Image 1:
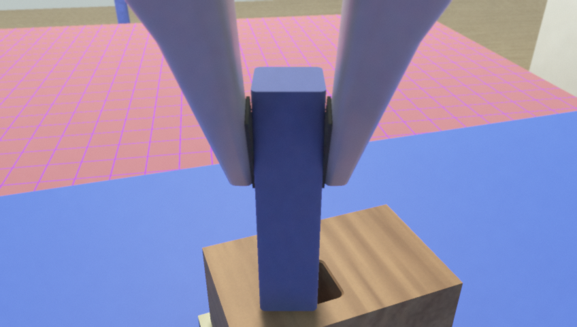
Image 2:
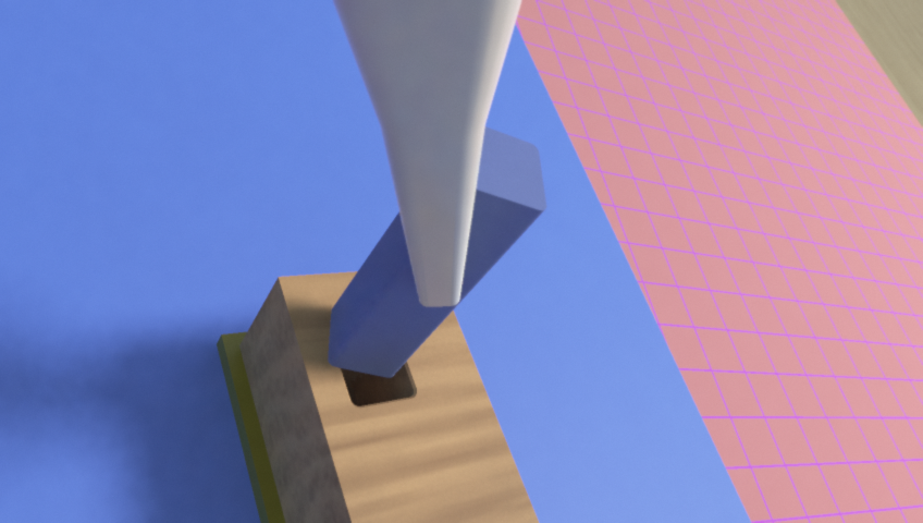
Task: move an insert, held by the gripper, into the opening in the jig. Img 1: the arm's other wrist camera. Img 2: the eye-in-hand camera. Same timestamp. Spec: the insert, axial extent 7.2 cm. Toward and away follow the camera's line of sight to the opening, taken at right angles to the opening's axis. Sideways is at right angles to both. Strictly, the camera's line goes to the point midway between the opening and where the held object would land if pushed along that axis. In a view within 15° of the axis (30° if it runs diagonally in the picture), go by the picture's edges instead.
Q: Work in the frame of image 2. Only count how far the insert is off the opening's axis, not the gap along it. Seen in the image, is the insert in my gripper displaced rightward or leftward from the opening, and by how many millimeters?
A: Leftward, 6.9 mm
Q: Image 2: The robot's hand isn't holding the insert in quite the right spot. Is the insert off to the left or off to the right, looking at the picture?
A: It's off to the left.
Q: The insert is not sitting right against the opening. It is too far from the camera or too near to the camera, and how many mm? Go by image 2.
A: Too far from the camera, by 3.1 mm.
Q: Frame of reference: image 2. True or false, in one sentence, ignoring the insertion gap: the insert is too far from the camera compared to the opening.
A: True, it is too far from the camera.
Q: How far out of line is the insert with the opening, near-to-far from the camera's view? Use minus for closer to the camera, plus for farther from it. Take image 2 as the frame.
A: +3.1 mm
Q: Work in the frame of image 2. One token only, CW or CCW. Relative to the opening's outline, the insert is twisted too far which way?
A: CW
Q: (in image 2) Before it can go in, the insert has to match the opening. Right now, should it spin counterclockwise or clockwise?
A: counterclockwise
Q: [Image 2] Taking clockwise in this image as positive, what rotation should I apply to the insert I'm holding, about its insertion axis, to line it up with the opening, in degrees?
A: -20.9°
